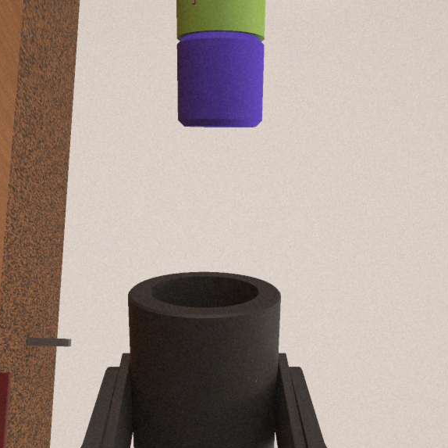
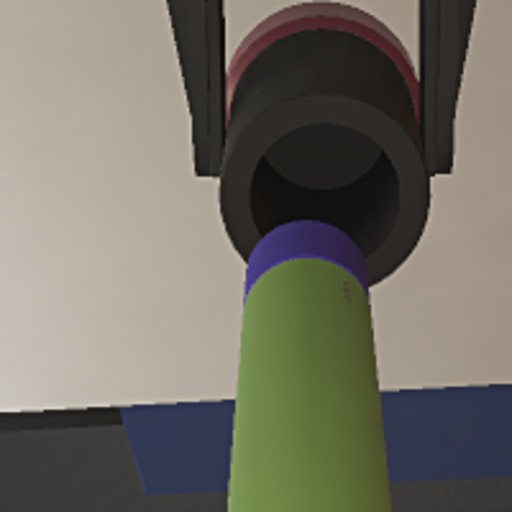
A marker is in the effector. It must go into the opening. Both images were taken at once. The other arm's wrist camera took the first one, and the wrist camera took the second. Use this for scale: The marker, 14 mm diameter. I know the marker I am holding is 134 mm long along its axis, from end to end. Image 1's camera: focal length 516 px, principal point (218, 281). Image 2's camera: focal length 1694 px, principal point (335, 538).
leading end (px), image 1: (219, 126)
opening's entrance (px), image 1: (204, 290)
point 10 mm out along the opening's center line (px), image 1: (204, 235)
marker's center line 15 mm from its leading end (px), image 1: (220, 27)
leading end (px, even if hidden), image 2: (306, 276)
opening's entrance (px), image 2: (325, 198)
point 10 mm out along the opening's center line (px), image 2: (325, 223)
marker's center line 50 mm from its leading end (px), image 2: (309, 473)
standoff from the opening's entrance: 28.3 mm
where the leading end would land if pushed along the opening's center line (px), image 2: (306, 200)
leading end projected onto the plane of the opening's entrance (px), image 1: (218, 290)
